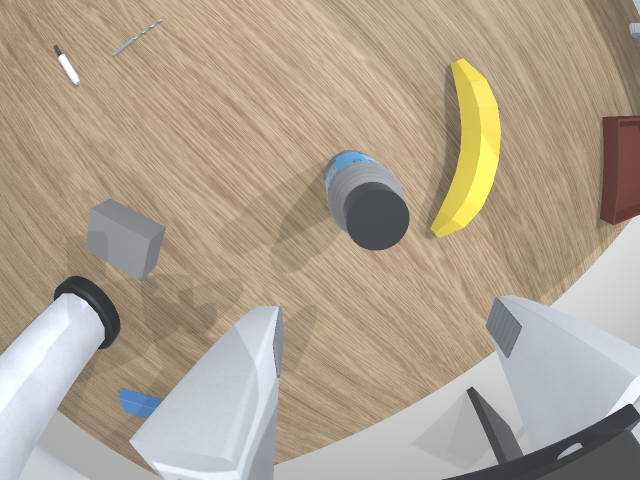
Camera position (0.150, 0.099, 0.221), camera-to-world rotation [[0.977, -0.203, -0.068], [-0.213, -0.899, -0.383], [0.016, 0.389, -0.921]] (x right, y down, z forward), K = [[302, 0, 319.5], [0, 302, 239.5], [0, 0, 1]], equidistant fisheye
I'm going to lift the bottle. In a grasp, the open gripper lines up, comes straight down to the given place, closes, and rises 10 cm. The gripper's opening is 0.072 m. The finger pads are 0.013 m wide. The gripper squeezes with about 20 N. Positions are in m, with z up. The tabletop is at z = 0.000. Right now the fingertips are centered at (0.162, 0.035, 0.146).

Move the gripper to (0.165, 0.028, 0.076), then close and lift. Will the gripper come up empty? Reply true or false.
true

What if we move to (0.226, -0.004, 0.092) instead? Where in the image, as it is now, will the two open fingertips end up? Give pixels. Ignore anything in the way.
(429, 291) and (530, 283)

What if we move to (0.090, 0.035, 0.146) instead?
(116, 341) and (291, 356)

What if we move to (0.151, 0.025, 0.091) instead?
(278, 273) and (419, 271)

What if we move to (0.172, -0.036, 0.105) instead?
(342, 370) and (460, 359)

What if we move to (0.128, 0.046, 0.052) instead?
(239, 218) and (359, 217)

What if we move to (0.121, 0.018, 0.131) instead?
(205, 345) and (378, 347)

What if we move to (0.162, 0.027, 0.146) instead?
(289, 340) and (487, 328)

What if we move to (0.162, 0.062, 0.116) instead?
(271, 214) and (456, 215)
